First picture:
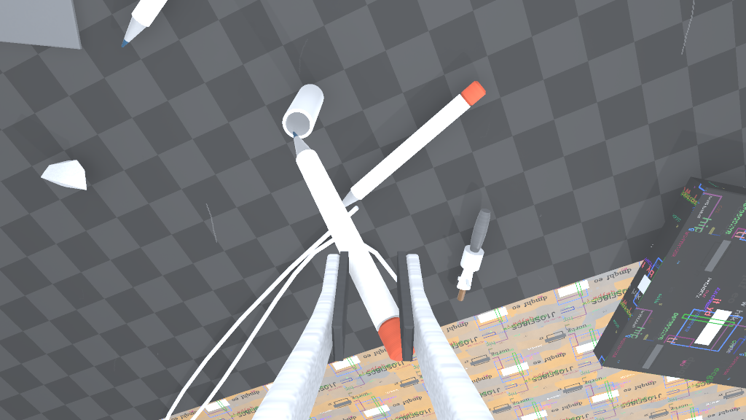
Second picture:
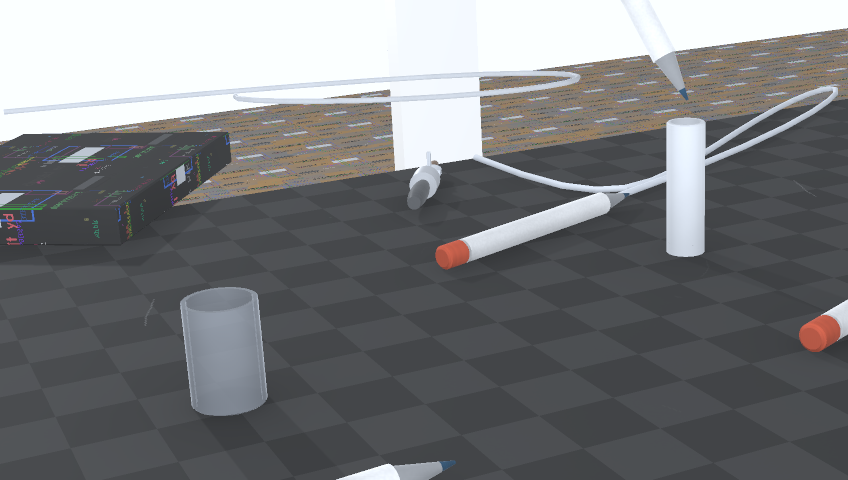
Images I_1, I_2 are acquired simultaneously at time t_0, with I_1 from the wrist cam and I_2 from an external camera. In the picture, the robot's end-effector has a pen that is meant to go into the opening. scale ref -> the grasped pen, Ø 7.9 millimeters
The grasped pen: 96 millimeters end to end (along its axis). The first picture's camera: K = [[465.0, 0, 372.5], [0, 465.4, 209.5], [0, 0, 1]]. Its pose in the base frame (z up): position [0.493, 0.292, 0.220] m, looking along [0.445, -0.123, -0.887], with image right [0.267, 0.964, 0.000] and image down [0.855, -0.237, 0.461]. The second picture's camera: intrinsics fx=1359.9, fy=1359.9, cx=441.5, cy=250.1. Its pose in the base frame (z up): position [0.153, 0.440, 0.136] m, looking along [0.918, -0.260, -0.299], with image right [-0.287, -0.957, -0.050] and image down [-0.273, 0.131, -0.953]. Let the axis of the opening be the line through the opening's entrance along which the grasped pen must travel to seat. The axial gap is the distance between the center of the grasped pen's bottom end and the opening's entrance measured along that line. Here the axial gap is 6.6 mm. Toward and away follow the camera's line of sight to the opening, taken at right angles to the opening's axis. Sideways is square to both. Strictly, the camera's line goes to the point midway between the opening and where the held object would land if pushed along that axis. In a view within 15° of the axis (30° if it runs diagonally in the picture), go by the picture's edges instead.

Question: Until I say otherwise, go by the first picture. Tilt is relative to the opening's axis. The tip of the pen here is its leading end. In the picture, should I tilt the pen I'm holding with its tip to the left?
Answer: No

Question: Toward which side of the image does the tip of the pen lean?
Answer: Left

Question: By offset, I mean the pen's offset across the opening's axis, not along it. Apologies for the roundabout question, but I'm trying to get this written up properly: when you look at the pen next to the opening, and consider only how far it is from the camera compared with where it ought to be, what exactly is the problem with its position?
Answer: It's too far from the camera

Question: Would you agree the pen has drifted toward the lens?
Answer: No

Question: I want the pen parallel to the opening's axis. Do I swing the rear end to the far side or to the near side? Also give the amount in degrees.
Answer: Near side, 8°

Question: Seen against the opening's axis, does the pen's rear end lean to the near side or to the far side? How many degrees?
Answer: Far side, 8°
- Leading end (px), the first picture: (293, 132)
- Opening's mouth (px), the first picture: (297, 124)
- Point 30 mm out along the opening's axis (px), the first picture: (284, 151)
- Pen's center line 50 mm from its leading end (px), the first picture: (341, 227)
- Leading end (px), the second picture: (687, 100)
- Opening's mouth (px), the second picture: (685, 121)
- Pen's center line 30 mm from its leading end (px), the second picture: (643, 16)
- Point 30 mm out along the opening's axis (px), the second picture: (686, 26)
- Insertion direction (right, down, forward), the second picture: [0.05, 0.95, 0.30]
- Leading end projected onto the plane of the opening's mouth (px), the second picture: (687, 120)
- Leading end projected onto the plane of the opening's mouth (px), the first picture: (296, 127)

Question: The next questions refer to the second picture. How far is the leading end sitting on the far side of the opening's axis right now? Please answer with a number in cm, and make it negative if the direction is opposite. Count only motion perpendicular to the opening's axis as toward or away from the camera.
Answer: 0.13

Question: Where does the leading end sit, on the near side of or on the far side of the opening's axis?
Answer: Far side
